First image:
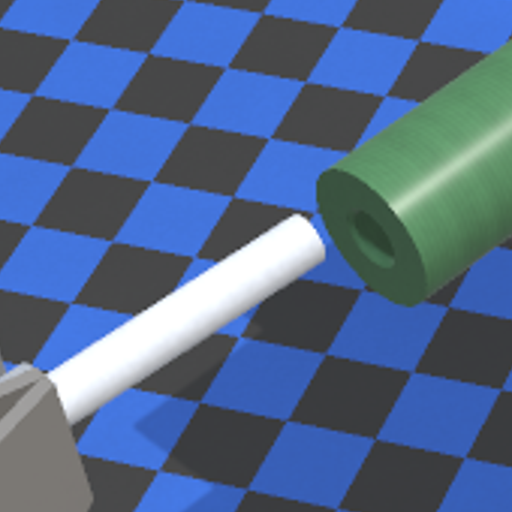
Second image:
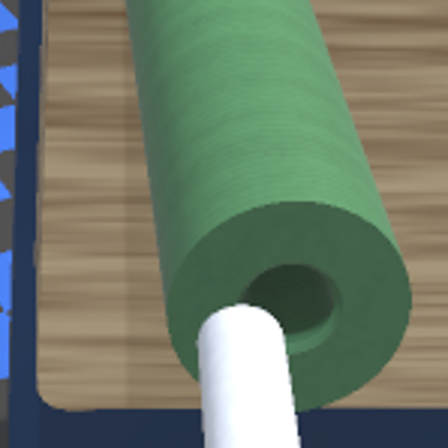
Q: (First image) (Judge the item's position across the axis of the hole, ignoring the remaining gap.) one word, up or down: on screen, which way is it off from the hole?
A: up
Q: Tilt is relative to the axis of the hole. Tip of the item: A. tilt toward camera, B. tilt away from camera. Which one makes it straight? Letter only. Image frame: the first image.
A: B
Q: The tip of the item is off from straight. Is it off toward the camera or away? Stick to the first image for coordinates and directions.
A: toward
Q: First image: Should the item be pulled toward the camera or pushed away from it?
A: pulled
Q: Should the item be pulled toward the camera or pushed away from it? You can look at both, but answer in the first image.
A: pulled
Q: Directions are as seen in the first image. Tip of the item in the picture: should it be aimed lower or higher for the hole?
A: higher
